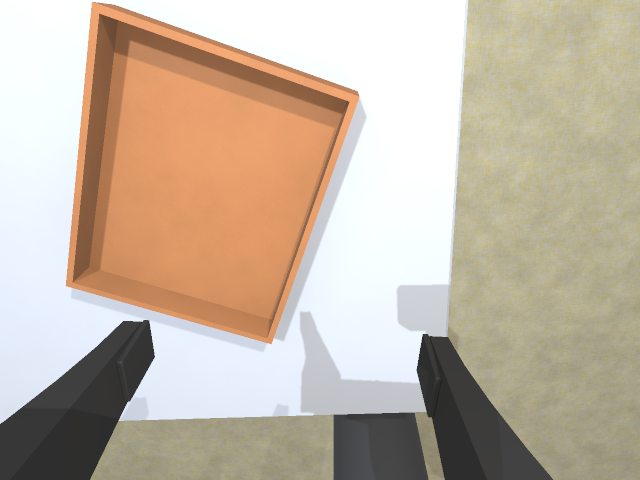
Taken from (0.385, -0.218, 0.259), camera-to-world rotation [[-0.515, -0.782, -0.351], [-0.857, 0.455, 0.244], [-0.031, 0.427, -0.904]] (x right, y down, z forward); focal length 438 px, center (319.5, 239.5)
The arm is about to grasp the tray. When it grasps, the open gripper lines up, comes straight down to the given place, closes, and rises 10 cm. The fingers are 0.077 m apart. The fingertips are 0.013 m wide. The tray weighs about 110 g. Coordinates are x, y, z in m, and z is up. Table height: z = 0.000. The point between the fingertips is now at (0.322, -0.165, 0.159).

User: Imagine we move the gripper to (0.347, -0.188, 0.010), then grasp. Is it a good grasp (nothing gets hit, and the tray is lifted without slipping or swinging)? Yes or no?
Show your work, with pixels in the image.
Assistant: Open fingertips: (255, 123) and (391, 130)
Their height above the table: 0.010 m
Way in: clear.
The fingers overlap it by 0.014 m from their tips.
Width at the pads: 0.006 m
Once gripped, the pads press on it head-on.
Weight: about 110 g
Center of mass: (204, 191), 0.093 m horizontally from the middle of where it's gripped
The pads can hold that.
Answer: Yes

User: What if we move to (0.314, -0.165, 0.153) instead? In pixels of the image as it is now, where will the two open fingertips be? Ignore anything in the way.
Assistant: (176, 345) and (428, 358)

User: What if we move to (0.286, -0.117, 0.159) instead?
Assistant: (114, 467) and (337, 479)

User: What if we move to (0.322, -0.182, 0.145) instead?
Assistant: (212, 287) and (463, 300)

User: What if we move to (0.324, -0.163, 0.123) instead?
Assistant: (183, 273) and (395, 284)

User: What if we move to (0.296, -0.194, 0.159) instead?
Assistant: (285, 360) and (549, 373)

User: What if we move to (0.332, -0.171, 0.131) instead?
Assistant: (179, 257) and (410, 268)

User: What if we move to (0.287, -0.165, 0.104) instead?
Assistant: (253, 314) and (432, 323)

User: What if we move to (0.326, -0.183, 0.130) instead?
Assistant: (218, 254) and (448, 265)
